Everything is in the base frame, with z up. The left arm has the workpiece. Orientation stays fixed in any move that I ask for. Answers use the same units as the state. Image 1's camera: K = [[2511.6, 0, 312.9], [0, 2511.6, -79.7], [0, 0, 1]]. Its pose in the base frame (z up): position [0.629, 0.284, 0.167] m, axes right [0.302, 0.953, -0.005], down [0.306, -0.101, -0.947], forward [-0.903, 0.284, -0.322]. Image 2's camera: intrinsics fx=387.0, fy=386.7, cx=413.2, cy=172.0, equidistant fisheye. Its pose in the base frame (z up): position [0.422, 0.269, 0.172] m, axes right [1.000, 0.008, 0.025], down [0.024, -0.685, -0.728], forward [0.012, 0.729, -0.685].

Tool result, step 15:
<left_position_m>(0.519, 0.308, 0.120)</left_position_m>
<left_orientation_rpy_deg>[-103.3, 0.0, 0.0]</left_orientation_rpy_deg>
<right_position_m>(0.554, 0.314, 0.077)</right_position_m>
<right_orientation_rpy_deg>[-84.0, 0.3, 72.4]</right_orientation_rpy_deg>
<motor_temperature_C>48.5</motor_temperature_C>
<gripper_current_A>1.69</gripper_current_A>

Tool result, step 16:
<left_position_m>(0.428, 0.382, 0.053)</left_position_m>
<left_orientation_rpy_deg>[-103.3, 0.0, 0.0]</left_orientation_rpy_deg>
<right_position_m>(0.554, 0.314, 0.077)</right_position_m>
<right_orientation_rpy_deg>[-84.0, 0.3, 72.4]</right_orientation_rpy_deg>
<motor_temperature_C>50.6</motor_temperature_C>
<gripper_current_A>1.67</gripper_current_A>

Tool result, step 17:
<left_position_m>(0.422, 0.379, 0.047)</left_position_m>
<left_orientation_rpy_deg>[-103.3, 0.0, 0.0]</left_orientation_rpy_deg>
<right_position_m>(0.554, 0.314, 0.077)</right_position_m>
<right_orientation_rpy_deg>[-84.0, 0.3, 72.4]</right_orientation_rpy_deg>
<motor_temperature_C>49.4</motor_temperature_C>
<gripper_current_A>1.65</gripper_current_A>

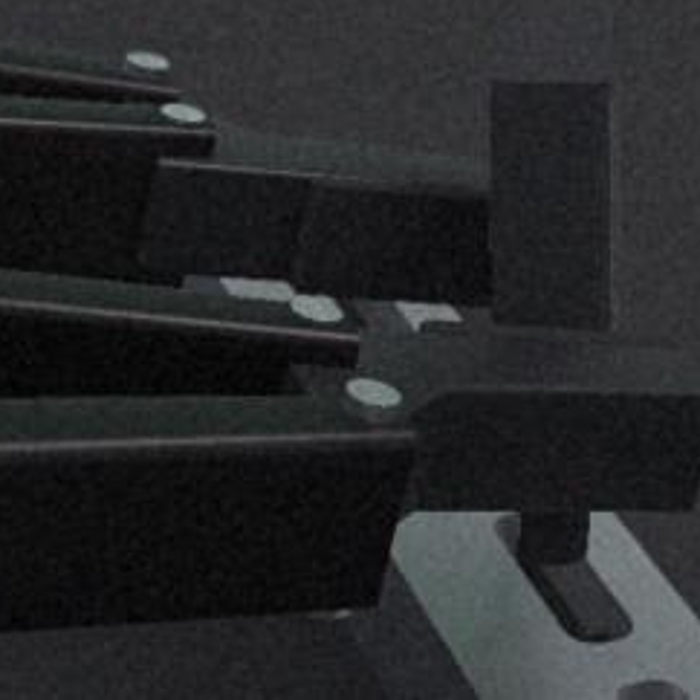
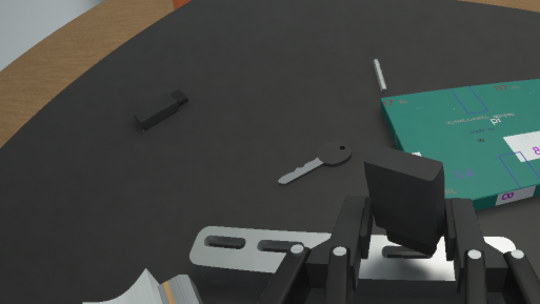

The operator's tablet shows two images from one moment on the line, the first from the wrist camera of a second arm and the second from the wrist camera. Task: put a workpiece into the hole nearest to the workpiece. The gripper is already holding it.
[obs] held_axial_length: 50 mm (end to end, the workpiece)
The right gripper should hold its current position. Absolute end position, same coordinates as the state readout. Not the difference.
(0.554, 0.314, 0.077)
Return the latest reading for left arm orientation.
[-103.3, 0.0, 0.0]
